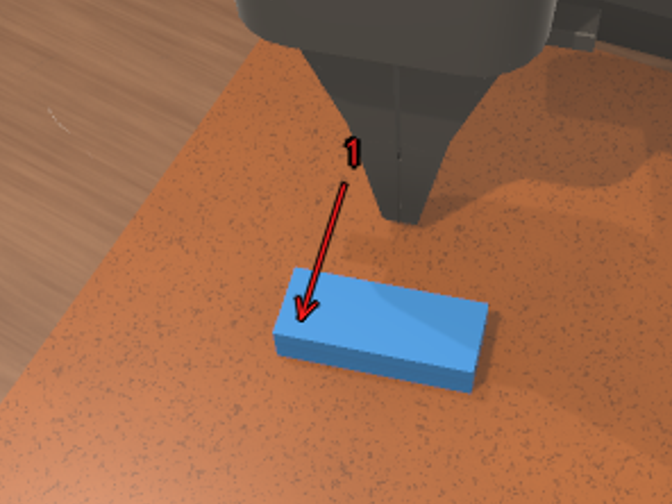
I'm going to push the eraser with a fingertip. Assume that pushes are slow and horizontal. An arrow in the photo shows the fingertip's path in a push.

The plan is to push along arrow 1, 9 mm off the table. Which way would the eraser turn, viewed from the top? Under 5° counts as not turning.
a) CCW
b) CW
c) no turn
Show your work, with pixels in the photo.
The push goes from [344, 184] to [301, 318].
In the photo, it goes mostly down.
The center of mass is at [381, 329].
The push's line passes left of the center of mass.
Pushing down, left of the center of mass, turns it counterclockwise.
Answer: a
